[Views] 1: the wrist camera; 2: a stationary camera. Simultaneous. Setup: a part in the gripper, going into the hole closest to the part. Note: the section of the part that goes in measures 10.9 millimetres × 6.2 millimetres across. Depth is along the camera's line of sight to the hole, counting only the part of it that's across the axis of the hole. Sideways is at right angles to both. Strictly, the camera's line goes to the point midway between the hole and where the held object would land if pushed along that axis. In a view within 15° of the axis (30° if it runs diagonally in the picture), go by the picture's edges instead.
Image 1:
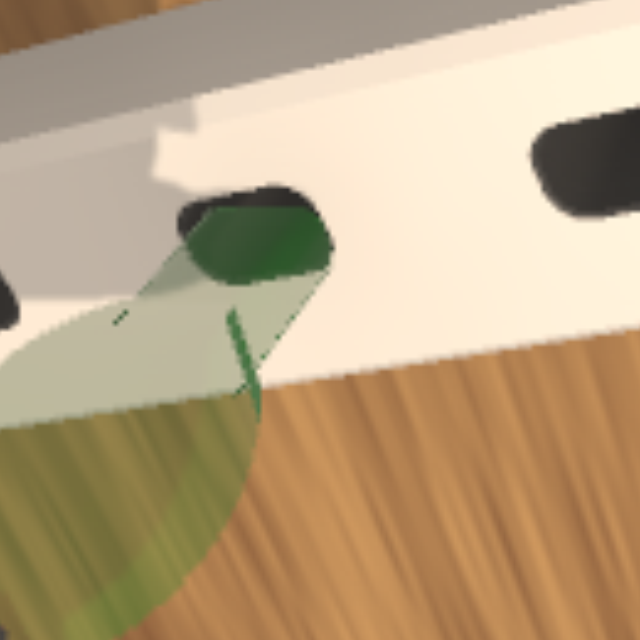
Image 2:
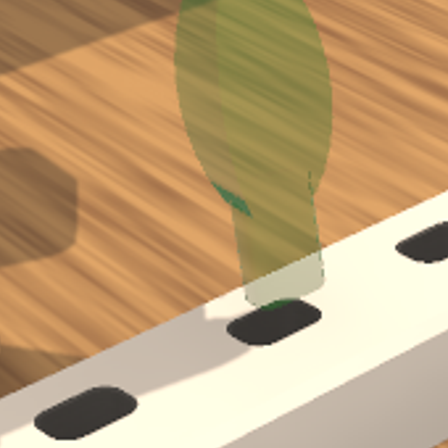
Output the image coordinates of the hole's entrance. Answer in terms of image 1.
x=254, y=236
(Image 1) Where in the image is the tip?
x=270, y=238
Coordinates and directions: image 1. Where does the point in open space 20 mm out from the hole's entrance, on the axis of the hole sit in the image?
x=162, y=396
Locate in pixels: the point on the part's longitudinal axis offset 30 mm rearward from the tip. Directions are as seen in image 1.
x=86, y=473
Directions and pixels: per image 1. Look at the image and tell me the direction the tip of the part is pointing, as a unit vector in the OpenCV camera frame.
[0.38, -0.63, 0.67]
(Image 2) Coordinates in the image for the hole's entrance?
x=274, y=321
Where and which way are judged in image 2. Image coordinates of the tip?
x=285, y=291
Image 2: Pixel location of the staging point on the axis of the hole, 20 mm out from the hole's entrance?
x=268, y=188
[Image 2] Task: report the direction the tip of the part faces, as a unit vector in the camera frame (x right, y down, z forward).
[0.13, 0.91, 0.40]
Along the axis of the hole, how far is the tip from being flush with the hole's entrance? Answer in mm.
3 mm
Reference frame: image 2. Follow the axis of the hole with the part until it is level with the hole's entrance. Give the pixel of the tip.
x=286, y=309
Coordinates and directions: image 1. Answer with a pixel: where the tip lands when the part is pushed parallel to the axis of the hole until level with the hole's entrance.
x=282, y=217
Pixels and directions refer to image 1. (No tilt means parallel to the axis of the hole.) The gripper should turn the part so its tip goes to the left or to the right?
So the tip goes to the left.
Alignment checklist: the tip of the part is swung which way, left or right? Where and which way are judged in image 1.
right
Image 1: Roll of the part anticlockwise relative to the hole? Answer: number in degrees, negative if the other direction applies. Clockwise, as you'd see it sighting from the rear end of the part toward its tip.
-9
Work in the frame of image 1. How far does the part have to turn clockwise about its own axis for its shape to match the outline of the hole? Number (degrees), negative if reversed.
-9
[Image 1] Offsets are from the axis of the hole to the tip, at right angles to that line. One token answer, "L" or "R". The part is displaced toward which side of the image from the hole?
R
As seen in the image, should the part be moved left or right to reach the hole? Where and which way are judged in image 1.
Left
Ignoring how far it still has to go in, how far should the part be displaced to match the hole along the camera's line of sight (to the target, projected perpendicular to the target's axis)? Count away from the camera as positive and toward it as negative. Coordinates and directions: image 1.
+3 mm
